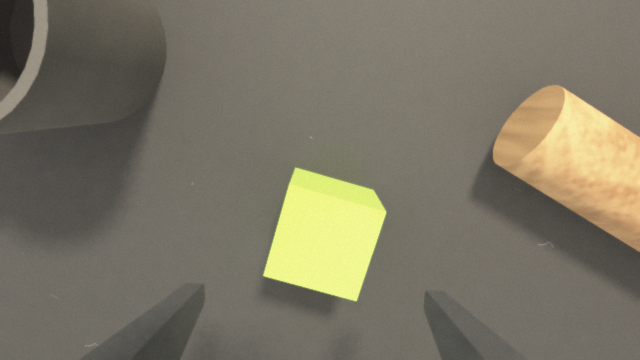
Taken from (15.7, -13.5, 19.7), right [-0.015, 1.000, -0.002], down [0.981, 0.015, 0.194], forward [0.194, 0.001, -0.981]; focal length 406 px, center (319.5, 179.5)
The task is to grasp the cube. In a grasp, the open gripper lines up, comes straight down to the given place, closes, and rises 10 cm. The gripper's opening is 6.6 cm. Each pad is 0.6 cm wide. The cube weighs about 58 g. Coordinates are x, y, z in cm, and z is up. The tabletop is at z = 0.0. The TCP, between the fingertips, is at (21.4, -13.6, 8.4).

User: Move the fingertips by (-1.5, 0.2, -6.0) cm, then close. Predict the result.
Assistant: It's held firmly, and lifts cleanly.

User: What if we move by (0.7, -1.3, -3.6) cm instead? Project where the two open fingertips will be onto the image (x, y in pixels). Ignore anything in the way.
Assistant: (198, 264) and (367, 269)

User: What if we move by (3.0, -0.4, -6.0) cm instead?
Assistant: (235, 291) and (379, 295)
